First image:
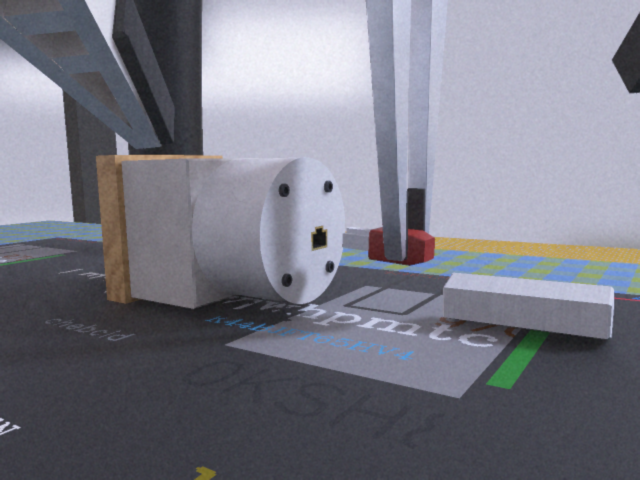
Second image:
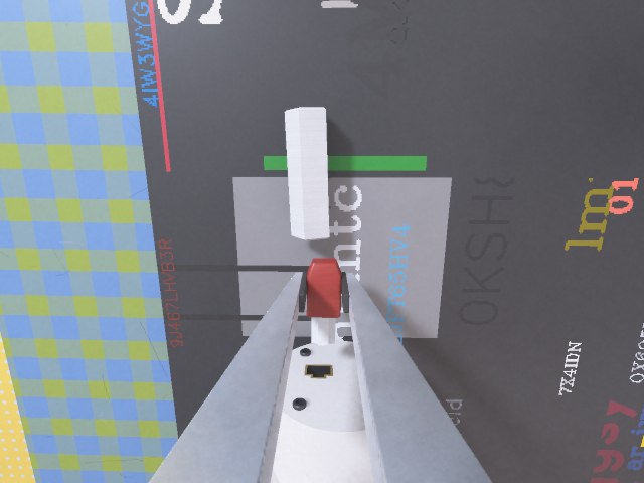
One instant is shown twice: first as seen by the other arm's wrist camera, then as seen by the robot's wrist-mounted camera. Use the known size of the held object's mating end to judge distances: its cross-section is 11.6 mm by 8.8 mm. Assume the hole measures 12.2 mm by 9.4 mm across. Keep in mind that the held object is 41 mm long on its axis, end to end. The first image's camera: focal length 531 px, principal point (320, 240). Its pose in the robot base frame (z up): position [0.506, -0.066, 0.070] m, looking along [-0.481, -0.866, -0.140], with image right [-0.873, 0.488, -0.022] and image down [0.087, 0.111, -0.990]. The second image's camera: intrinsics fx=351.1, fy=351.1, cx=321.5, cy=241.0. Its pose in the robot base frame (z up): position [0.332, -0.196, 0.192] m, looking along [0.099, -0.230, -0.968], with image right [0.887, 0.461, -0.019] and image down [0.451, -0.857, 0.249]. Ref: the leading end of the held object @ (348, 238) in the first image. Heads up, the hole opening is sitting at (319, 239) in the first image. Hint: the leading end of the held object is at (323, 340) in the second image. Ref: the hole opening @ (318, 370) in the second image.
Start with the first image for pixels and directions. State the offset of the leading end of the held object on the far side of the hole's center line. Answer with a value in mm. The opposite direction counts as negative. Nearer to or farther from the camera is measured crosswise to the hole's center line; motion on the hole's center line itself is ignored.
-2.4

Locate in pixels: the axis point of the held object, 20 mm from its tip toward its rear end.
(386, 243)

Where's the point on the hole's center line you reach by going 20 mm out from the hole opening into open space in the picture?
(354, 242)

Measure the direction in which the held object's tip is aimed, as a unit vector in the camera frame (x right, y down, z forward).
[-0.83, -0.12, 0.55]

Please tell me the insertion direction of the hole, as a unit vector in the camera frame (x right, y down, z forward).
[-0.83, -0.06, 0.55]

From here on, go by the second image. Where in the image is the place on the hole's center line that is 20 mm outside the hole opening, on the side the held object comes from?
(319, 335)

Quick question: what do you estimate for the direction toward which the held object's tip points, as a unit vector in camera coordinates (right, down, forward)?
[-0.02, 0.98, 0.19]

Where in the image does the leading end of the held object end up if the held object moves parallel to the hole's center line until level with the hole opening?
(322, 372)

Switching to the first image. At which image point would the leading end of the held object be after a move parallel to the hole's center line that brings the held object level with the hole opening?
(317, 236)
